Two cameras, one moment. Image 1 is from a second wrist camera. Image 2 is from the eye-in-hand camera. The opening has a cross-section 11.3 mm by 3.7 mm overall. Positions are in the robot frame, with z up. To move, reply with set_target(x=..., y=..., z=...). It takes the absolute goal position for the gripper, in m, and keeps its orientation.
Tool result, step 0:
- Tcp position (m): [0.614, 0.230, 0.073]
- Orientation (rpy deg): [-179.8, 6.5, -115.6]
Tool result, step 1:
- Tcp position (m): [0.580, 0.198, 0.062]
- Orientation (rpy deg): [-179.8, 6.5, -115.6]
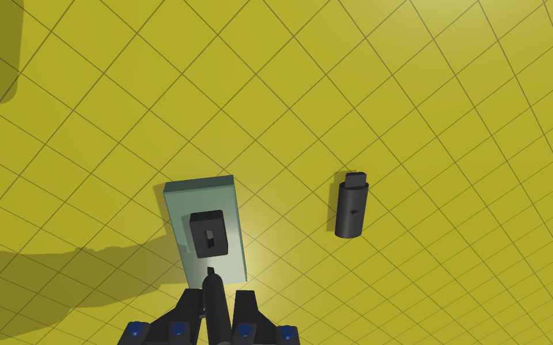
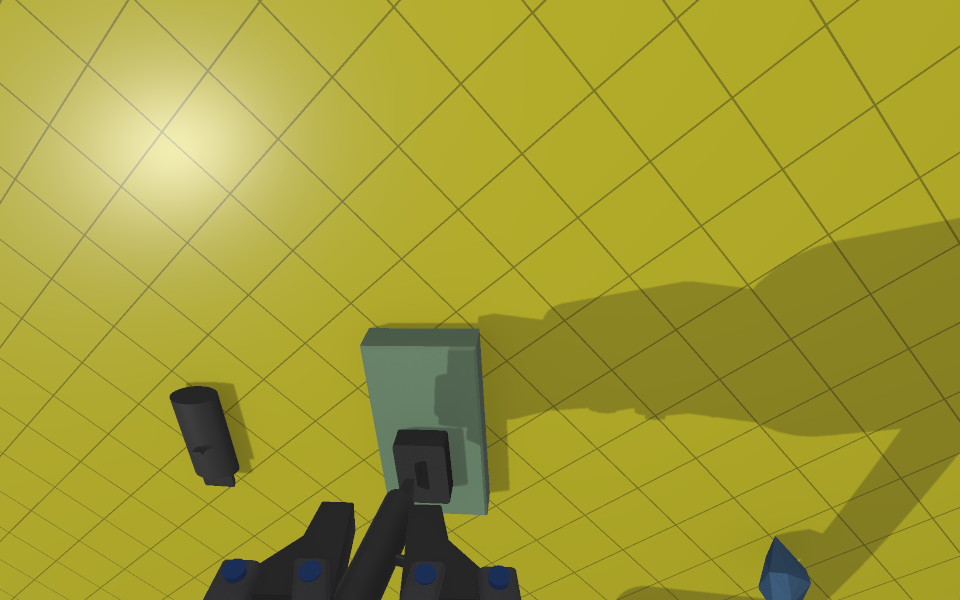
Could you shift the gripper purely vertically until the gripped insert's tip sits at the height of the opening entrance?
set_target(x=0.580, y=0.198, z=0.048)
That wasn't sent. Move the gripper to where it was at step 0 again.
set_target(x=0.614, y=0.230, z=0.073)
